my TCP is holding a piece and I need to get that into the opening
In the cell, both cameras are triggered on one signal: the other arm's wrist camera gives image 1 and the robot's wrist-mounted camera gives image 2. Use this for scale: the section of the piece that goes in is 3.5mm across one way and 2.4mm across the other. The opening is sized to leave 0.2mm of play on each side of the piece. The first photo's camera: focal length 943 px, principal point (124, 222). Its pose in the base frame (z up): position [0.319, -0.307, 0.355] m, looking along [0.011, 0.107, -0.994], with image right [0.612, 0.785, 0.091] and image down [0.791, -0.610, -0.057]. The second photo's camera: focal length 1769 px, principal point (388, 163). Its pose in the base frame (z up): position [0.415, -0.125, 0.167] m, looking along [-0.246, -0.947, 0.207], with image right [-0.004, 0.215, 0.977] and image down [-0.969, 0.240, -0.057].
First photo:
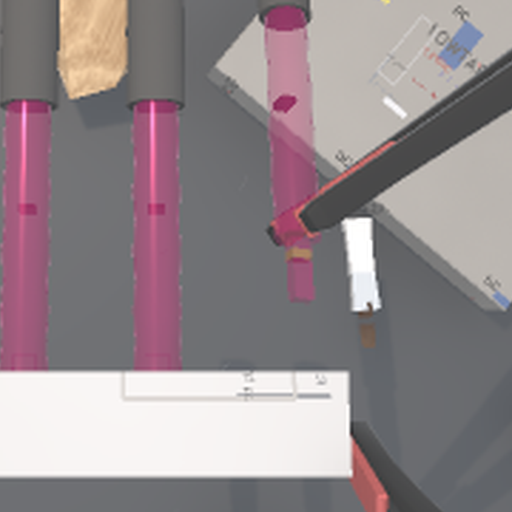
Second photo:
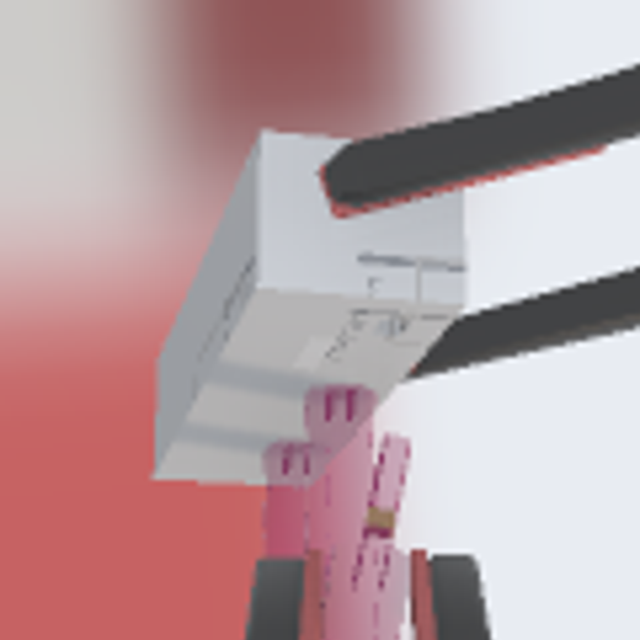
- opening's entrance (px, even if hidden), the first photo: (291, 372)
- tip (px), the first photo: (301, 300)
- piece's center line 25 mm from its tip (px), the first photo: (293, 166)
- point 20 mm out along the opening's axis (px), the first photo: (287, 252)
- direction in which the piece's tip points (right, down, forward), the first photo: [-0.02, 0.92, -0.39]
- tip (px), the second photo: (397, 441)
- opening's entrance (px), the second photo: (391, 328)
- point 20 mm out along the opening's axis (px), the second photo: (393, 532)
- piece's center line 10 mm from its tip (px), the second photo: (376, 543)
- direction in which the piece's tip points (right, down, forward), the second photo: [0.19, -0.86, 0.48]
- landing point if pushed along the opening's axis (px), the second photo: (395, 321)
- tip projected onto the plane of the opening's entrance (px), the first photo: (304, 372)

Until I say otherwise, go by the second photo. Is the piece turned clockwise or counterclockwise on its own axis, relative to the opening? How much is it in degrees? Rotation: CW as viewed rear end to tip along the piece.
Can't tell exactly from this view: probably between 7 degrees clockwise and 28 degrees counterclockwise. I'd look again from closer, or from another side.

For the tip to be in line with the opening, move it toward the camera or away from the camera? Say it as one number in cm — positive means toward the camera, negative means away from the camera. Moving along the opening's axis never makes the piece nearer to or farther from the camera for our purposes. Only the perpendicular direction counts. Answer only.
-0.20

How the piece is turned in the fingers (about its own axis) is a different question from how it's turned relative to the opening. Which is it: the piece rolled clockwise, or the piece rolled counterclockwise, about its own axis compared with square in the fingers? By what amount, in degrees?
Can't tell exactly from this view: somewhere between 18 degrees clockwise and 17 degrees counterclockwise. I'd look again from closer, or from another side.

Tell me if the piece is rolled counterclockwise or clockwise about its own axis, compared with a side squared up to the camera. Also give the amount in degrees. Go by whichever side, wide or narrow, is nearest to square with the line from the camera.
Hard to tell from this view: probably between 11 degrees clockwise and 56 degrees counterclockwise. A closer look or another angle would help.

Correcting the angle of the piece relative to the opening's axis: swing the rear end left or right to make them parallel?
right

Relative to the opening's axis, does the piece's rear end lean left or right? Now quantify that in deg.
left, 12 degrees

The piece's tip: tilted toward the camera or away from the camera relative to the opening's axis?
away
